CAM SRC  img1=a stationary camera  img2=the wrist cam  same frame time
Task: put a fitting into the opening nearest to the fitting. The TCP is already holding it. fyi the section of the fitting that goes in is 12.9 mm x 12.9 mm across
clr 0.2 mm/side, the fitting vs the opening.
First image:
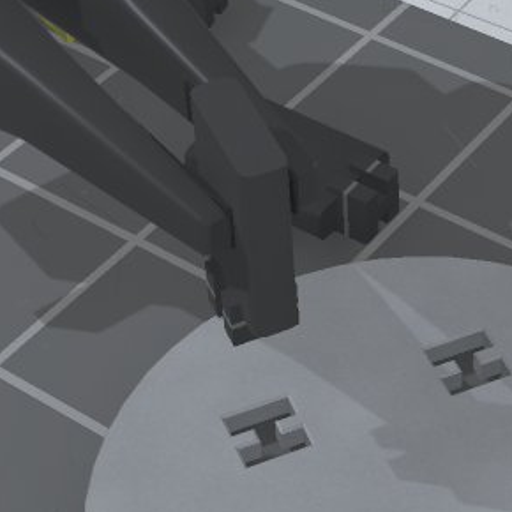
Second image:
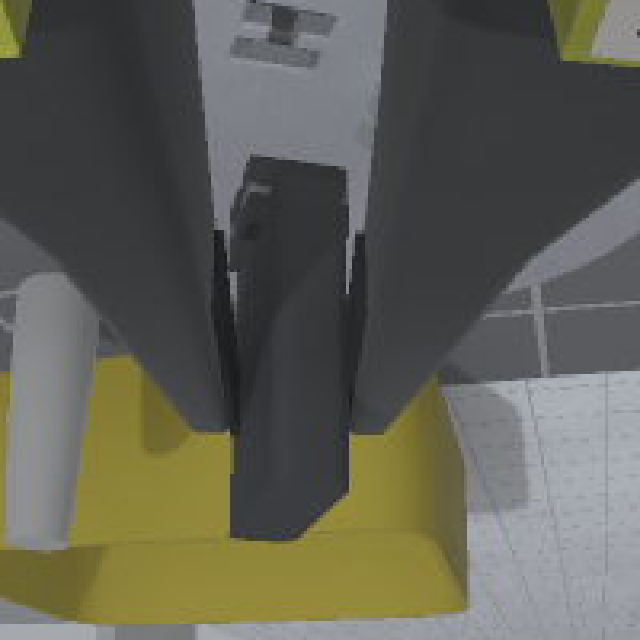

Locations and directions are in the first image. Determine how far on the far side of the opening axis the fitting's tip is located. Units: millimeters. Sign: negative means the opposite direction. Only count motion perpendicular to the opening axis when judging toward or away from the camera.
+2
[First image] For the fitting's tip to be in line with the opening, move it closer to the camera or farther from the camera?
closer
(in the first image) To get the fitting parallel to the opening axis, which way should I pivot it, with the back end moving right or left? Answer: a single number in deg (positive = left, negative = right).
0
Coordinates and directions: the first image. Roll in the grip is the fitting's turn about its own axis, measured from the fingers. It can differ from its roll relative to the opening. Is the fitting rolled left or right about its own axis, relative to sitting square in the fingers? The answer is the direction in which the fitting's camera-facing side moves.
left
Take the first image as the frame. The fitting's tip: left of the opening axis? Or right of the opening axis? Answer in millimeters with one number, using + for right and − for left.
-1
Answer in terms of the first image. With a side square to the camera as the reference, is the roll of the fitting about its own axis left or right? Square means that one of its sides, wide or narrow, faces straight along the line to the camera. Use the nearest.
right
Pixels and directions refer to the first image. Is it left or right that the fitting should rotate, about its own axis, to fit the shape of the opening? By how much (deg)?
1° left
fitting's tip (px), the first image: (254, 313)
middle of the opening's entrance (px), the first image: (267, 429)
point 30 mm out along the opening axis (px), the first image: (258, 321)
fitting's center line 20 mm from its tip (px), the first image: (247, 235)
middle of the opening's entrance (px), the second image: (283, 39)
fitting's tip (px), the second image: (287, 186)
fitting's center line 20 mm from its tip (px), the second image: (286, 317)
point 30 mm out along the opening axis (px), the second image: (281, 198)
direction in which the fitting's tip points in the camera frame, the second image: [0.02, -0.96, 0.26]
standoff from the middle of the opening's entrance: 30 mm
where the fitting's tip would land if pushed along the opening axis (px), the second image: (287, 28)
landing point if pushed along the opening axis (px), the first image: (263, 420)
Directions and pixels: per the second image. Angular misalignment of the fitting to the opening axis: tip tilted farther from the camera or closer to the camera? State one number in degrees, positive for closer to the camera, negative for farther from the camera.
0
